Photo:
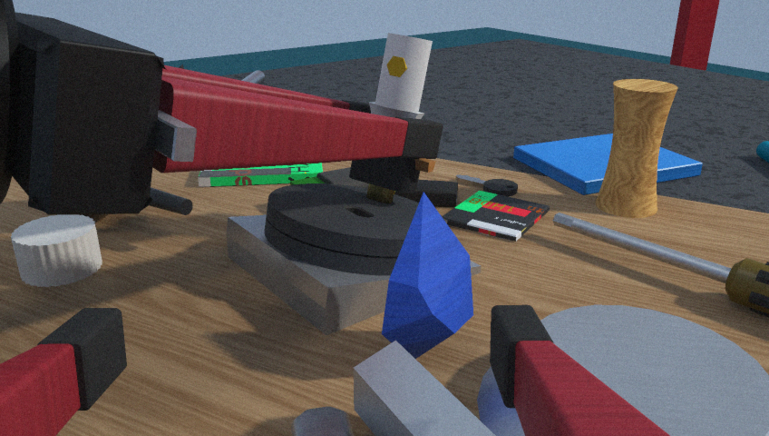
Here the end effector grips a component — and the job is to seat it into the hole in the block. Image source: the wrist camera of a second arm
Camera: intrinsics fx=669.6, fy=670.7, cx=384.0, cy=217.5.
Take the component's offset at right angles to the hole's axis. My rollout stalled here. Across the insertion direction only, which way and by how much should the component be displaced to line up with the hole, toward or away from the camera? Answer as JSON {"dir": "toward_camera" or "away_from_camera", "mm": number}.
{"dir": "toward_camera", "mm": 22.4}
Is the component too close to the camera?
No.
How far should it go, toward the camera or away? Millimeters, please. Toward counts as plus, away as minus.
+22.4 mm
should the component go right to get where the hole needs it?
no
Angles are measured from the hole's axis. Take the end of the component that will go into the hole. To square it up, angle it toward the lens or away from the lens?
Away from the lens
